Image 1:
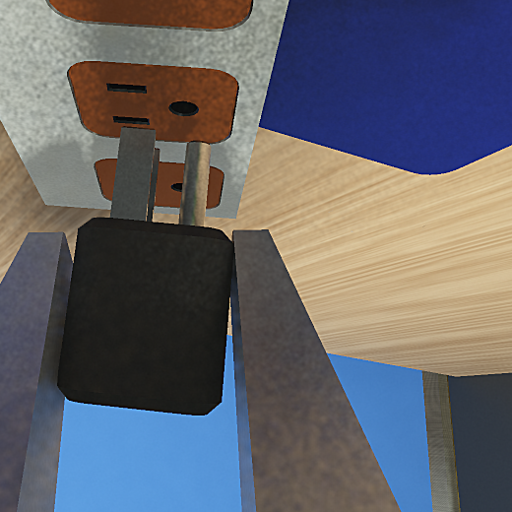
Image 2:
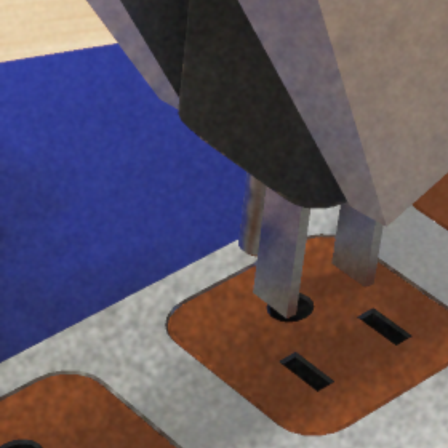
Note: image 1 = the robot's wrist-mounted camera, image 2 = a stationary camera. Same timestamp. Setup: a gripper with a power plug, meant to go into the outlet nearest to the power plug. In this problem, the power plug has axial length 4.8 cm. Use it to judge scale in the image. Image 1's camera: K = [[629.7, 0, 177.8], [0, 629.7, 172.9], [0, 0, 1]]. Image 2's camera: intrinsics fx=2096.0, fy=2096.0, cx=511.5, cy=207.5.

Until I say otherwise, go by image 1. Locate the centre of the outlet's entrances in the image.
[154, 106]

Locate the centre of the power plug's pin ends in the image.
[168, 140]

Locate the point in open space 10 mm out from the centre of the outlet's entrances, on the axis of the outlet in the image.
[149, 151]

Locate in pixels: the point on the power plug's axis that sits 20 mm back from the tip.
[157, 244]

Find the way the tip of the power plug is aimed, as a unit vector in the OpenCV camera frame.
[0.10, -0.97, 0.24]

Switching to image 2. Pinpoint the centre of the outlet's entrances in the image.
[319, 329]

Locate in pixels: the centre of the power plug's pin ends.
[286, 270]

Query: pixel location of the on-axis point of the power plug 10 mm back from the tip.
[296, 202]

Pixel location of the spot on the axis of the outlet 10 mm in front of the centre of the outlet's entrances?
[317, 267]

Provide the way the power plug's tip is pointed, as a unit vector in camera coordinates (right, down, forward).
[-0.17, 0.85, 0.50]

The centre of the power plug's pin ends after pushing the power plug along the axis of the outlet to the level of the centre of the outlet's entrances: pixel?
[289, 322]

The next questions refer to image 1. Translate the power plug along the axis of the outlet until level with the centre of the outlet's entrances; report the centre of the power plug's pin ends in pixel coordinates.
[172, 103]

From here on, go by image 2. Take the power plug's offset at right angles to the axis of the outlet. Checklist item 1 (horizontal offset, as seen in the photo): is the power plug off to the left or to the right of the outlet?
Left

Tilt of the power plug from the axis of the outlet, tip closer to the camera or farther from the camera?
closer

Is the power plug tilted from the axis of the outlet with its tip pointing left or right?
left

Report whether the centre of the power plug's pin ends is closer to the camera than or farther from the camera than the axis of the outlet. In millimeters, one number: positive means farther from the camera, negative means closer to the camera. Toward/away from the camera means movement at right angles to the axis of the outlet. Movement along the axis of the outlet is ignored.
2

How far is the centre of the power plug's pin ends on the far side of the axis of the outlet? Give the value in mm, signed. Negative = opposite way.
2

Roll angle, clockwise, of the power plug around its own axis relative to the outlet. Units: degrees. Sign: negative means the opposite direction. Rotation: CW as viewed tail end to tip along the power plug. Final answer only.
-1

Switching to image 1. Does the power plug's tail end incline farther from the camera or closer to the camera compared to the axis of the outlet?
farther

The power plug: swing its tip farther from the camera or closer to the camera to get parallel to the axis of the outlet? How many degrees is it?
10 degrees farther
